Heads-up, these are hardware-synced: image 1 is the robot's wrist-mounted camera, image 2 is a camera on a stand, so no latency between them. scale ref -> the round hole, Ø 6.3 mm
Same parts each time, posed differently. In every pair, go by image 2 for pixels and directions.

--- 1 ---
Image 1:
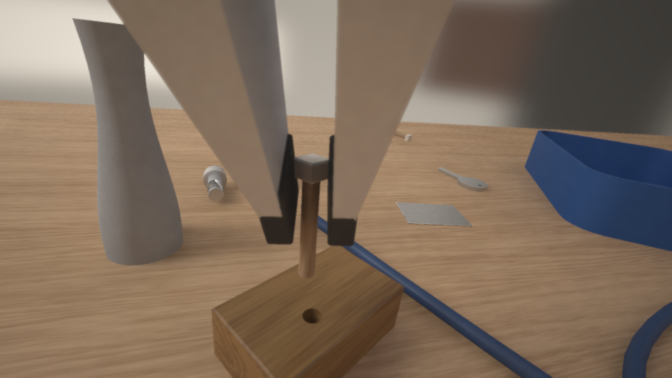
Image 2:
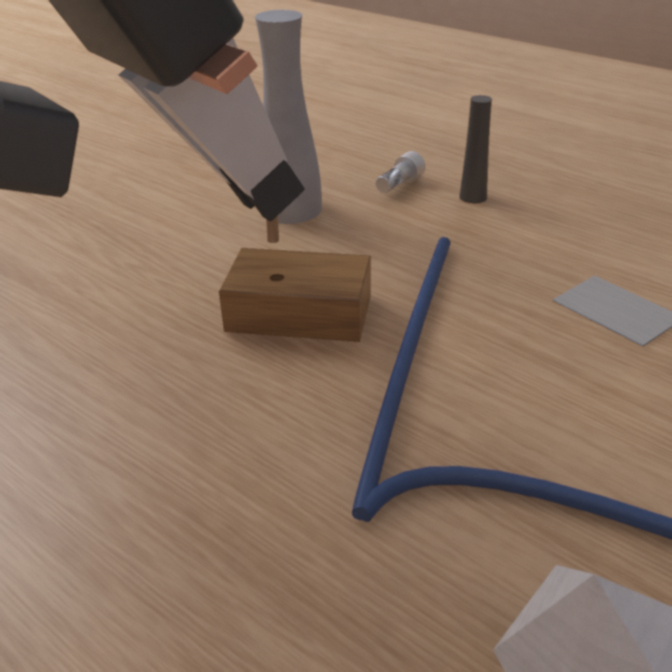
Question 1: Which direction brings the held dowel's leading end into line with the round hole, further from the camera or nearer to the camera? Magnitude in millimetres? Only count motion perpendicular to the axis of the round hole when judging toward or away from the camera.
nearer, 3.2 mm

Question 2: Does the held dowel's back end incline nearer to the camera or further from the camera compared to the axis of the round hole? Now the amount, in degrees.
further, 3°

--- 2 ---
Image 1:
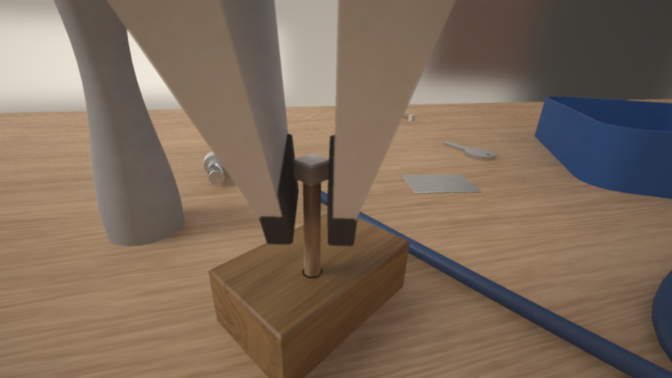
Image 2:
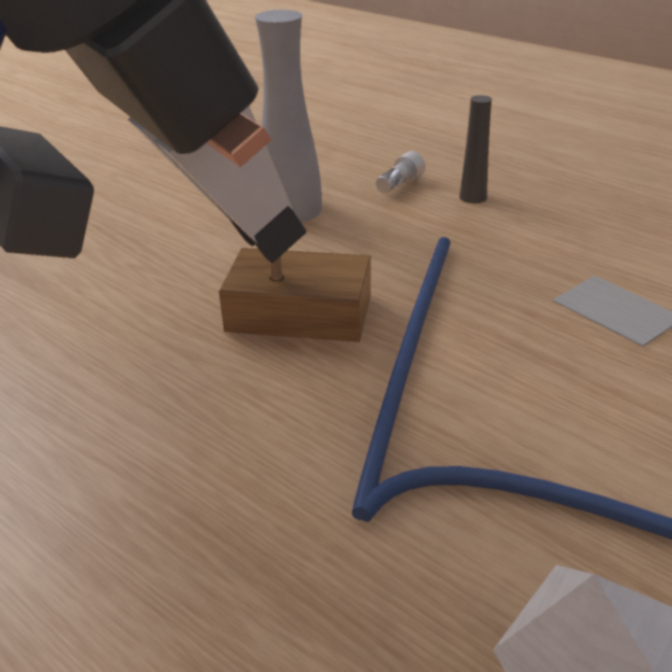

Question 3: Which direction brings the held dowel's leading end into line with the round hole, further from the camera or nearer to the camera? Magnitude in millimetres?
0.0 mm

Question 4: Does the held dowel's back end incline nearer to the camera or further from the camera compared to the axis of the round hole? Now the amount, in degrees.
0°
